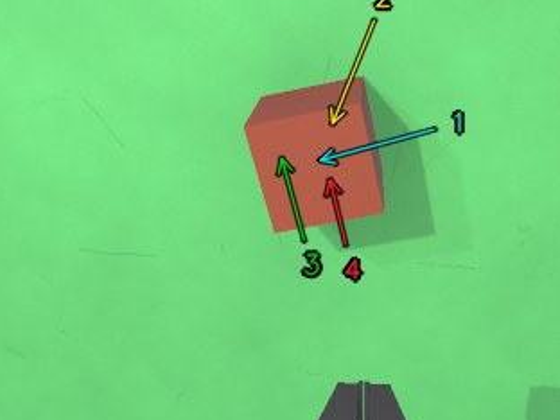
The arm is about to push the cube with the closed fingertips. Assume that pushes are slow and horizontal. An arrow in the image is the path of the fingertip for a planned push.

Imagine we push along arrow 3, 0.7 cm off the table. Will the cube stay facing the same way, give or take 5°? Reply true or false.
false
